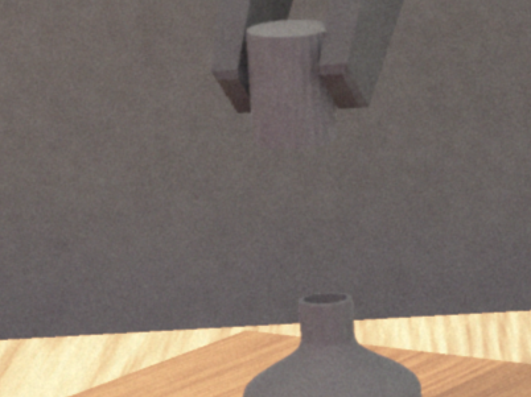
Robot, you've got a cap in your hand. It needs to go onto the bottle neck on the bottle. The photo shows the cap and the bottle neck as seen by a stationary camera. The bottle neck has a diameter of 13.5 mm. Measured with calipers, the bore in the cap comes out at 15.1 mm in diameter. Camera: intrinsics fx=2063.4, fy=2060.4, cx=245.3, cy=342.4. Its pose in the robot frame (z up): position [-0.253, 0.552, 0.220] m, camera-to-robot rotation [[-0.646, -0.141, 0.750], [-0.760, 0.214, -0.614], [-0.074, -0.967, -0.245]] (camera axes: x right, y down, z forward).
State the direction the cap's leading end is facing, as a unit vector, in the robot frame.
[0.08, -0.05, -1.00]

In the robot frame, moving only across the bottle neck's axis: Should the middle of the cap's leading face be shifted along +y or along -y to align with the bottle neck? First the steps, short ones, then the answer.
Move right ≈ 4.7 mm, along [-0.66, -0.75, 0.00]
Move to the far side ≈ 4.0 mm, along [0.75, -0.66, 0.00]
y: 4.7 × -0.75 + 4.0 × -0.66 = -6.2 mm
Answer: -y

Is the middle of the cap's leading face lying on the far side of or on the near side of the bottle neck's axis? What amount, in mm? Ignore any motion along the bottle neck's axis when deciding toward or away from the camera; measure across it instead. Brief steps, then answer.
Leading end at [295, 138], bottle neck at [325, 298]
Gap along the axis ≈ 40.5 mm
Pushed straight on, it lands at [306, 303]
Its miss has a component of 3.7 px to the near side
Scale that way ≈ 0.93 px/mm
Offset = 3.7 / 0.93 = 4.0 mm
Answer: Near side, 4.0 mm

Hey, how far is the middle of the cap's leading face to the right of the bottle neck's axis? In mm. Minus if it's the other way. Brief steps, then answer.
Leading end at [295, 138], bottle neck at [325, 298]
Gap along the axis ≈ 40.5 mm
Pushed straight on, it lands at [306, 303]
Its miss has a component of 19.1 px left
Scale that way ≈ 4.09 px/mm
Offset = 19.1 / 4.09 = 4.7 mm
Answer: -4.7

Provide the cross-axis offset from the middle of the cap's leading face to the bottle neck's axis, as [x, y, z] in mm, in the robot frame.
[-0.1, -6.1, 0.0]

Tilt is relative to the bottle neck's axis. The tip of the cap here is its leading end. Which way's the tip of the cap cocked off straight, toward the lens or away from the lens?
Away

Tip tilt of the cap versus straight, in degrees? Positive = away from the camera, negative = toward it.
+6°
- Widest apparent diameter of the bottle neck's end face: 55 px
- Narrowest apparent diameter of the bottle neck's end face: 12 px
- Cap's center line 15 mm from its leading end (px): [291, 77]
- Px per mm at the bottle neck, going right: 4.1
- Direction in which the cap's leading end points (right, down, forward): [0.06, 0.94, 0.34]
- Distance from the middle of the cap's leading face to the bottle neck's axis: 6.1 mm
